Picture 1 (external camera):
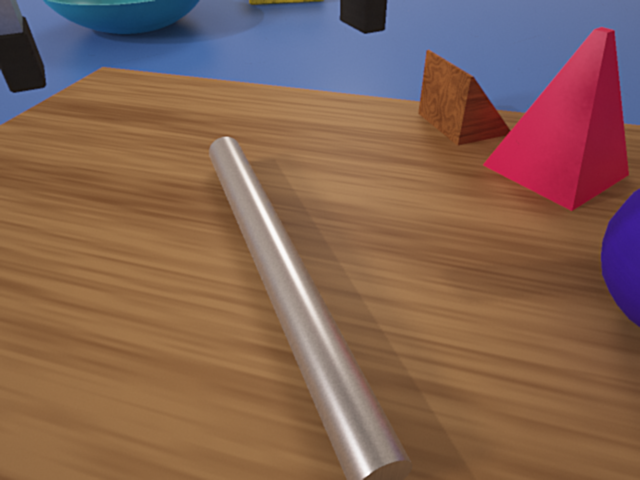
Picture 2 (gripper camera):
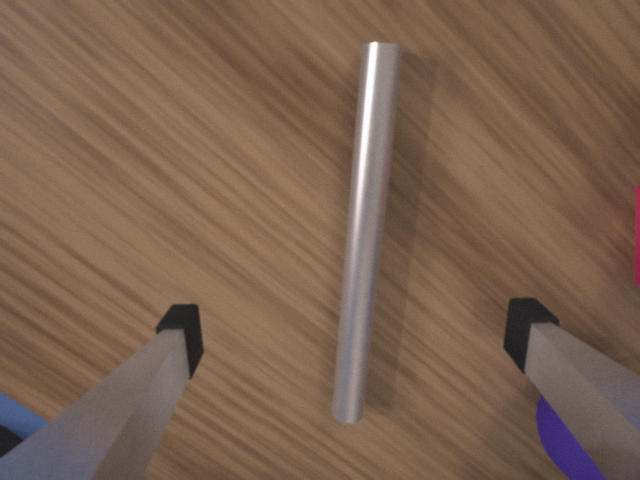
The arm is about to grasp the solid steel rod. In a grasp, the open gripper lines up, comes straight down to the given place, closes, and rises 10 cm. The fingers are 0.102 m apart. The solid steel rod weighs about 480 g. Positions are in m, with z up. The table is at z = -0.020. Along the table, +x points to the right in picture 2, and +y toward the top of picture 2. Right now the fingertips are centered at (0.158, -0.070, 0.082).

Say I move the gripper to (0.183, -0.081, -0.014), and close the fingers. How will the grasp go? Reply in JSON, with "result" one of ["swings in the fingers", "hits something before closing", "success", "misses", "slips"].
{"result": "success"}

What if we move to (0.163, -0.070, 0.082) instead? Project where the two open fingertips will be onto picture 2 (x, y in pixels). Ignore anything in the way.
(217, 329) and (520, 323)

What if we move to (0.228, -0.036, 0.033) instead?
(391, 199) and (633, 195)
